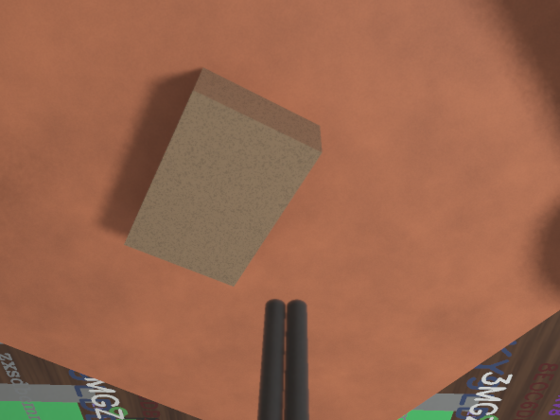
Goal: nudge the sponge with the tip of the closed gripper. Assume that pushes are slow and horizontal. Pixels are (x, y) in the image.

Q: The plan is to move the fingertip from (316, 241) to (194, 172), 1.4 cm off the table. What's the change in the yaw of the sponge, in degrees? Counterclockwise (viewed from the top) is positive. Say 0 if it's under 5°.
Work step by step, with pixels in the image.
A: In the image, it goes mostly left.
The center of mass is at (219, 186).
The push's line passes through the center of mass.
Pushing left, through the center of mass, slides it with almost no turn.
Answer: 0
